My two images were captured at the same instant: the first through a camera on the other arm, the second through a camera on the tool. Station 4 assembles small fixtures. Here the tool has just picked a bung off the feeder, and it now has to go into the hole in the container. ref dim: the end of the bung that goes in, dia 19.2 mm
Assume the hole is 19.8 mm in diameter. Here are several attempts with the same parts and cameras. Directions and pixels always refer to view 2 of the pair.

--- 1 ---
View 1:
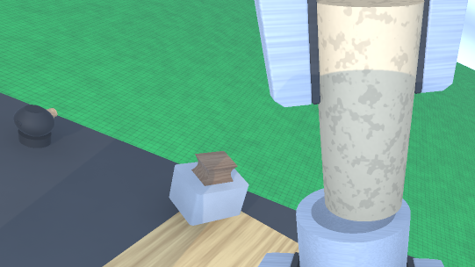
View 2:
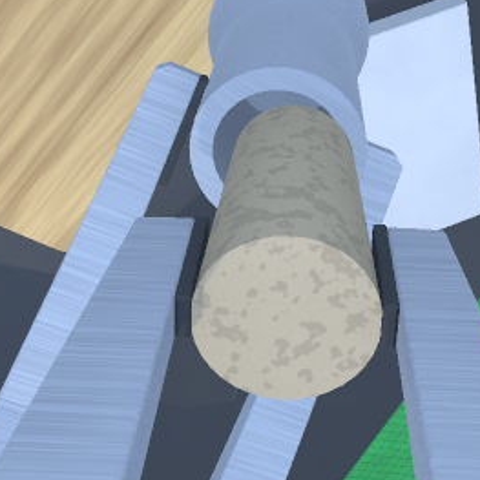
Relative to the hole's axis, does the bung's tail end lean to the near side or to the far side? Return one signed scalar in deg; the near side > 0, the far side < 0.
-1
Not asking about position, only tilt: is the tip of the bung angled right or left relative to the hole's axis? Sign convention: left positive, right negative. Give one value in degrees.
0
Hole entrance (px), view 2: (278, 152)
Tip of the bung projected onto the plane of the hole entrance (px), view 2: (293, 155)

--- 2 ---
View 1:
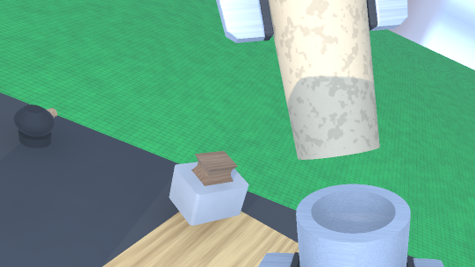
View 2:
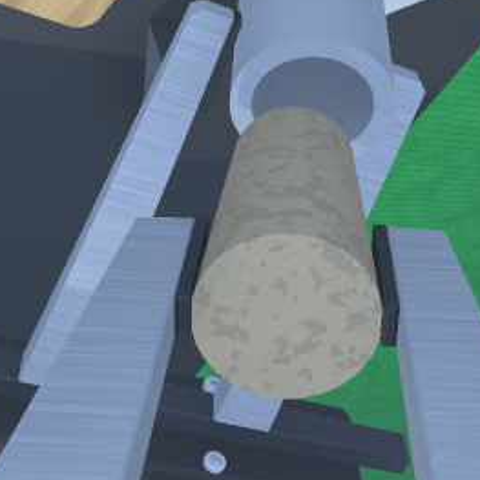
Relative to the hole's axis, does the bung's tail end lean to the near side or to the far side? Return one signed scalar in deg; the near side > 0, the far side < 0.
20
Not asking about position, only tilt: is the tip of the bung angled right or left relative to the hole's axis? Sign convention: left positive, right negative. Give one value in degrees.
-1
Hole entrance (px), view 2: (312, 106)
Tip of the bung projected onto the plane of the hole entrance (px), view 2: (293, 101)
